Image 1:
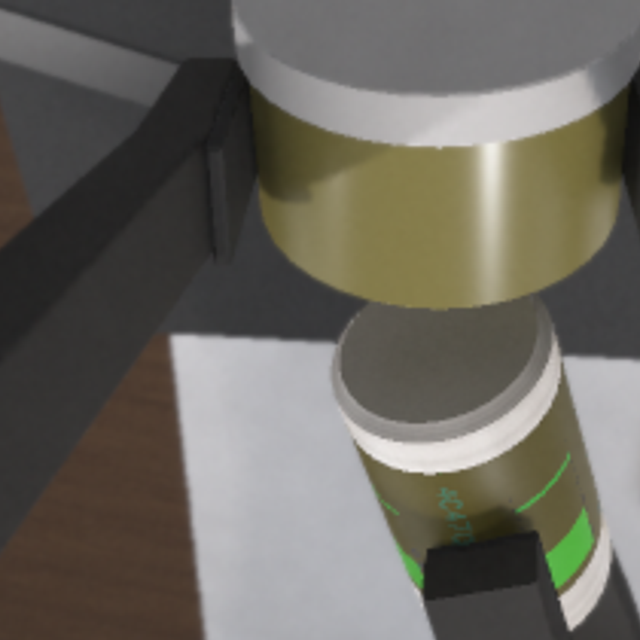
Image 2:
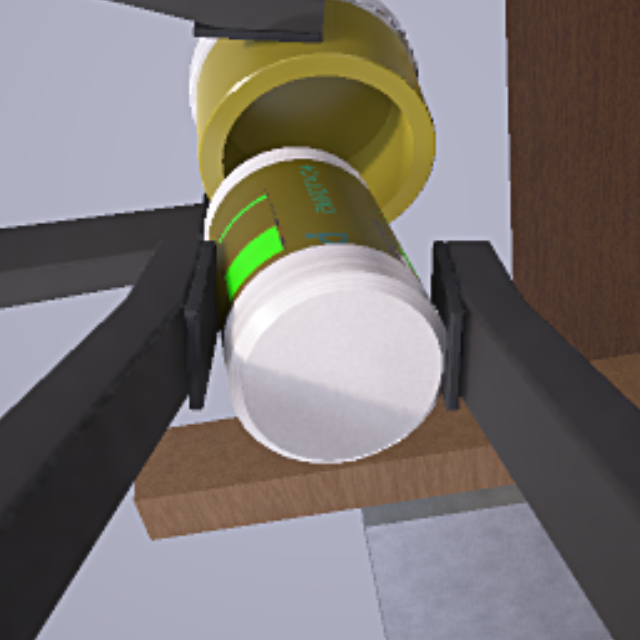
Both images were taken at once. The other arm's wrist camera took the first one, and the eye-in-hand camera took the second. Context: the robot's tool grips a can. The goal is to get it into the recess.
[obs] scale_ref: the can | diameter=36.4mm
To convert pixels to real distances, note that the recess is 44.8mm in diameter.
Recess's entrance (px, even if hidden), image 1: [439, 187]
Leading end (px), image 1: [437, 339]
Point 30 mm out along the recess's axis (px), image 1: [439, 331]
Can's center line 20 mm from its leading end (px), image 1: [466, 422]
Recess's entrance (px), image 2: [318, 159]
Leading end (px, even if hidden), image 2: [290, 223]
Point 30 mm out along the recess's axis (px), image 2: [335, 241]
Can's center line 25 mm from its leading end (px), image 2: [309, 278]
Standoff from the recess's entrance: 23 mm
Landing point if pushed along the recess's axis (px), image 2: [280, 160]
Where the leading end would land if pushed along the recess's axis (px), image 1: [437, 222]

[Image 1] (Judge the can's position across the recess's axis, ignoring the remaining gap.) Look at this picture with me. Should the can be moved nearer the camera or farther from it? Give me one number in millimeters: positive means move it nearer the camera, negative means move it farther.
-9 mm

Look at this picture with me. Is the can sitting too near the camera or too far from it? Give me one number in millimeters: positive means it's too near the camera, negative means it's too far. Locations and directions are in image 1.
+9 mm

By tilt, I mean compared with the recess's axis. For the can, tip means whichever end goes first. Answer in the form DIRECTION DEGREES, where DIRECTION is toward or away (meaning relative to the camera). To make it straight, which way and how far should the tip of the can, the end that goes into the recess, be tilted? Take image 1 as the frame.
away 3

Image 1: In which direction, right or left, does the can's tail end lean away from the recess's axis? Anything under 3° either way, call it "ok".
Right

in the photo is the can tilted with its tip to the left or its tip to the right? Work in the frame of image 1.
left

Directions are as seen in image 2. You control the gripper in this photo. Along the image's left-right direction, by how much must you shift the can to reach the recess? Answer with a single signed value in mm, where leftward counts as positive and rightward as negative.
-9 mm

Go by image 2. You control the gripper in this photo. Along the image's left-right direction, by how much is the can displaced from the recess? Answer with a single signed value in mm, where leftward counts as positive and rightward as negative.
+9 mm
